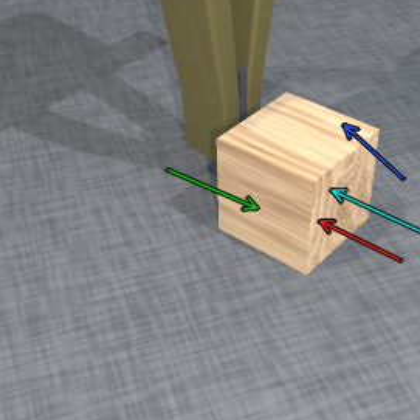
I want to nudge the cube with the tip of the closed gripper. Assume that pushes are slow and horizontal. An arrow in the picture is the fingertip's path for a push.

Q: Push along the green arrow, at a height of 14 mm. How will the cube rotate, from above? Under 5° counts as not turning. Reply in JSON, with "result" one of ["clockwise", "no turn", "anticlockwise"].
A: {"result": "anticlockwise"}
